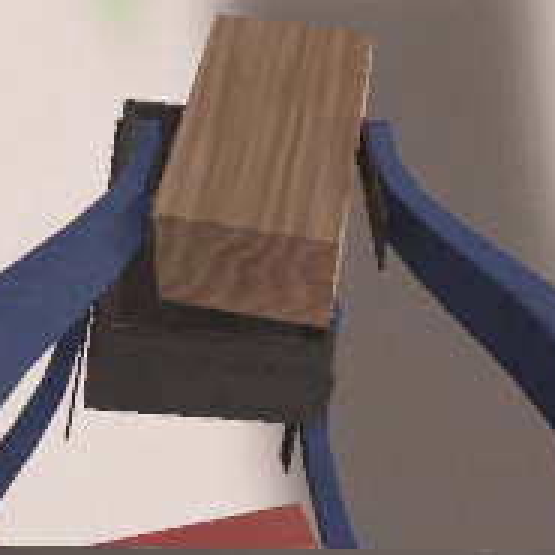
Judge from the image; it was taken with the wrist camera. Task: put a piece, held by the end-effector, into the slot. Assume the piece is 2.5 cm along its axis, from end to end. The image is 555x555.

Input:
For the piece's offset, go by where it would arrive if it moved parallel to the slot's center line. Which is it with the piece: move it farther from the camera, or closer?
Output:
Move it farther from the camera, 3 mm.
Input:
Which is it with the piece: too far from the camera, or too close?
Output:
Too close to the camera, 3 mm.
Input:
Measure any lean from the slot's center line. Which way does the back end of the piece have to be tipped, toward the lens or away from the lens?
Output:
Away from the lens
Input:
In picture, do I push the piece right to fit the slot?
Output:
No
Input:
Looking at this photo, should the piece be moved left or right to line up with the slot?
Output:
It should be moved left.
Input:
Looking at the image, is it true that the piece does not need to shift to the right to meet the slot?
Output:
Yes
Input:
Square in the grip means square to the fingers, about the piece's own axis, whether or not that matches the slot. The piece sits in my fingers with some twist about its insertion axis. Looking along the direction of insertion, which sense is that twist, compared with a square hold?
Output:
Clockwise
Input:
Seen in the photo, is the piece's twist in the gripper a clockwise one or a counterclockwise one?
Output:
It's a clockwise twist.
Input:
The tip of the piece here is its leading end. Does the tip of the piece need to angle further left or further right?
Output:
Further left
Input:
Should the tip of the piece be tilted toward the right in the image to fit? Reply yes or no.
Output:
no
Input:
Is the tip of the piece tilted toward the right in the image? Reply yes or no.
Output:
yes
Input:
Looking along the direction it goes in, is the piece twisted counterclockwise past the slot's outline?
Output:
No.
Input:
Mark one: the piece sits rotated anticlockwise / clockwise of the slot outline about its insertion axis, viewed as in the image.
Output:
clockwise
